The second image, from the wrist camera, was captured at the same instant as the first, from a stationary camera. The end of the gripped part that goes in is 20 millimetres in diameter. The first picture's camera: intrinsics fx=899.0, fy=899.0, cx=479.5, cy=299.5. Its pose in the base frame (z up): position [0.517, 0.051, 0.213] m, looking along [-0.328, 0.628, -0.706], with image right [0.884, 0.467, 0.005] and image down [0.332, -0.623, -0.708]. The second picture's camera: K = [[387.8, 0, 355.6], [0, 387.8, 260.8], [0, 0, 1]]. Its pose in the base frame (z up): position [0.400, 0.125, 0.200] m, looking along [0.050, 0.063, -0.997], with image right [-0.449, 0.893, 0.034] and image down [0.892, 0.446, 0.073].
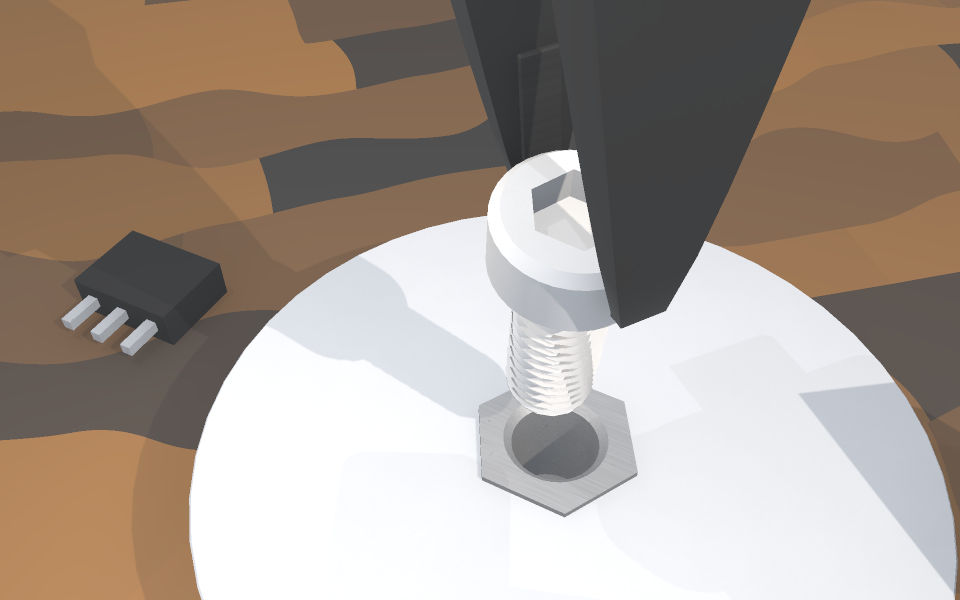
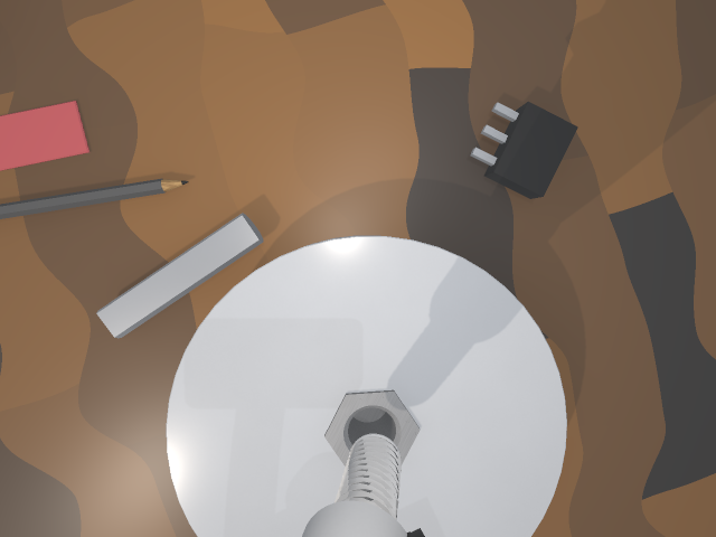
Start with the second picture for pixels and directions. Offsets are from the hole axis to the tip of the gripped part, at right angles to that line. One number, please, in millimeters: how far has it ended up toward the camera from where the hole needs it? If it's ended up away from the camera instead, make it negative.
+3.0 mm
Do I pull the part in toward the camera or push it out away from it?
Push it out away from the camera, 3.0 mm.
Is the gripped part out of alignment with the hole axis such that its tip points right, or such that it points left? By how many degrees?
right, 11.3°
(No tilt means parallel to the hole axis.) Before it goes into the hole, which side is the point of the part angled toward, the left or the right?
It's angled toward the right.
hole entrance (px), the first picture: [555, 437]
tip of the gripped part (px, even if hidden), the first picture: [549, 378]
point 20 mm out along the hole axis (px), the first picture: [561, 384]
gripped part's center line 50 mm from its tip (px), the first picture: [573, 242]
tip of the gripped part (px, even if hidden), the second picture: [375, 456]
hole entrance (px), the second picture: [372, 433]
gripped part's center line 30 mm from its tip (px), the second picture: [364, 514]
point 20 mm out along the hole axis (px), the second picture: [376, 459]
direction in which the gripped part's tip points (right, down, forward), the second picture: [0.16, -0.09, 0.98]
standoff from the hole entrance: 22.8 mm
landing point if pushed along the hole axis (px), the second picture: [371, 426]
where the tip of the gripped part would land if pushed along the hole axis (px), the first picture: [543, 439]
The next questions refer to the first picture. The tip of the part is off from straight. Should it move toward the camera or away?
toward
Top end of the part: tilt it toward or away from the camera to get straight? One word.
away
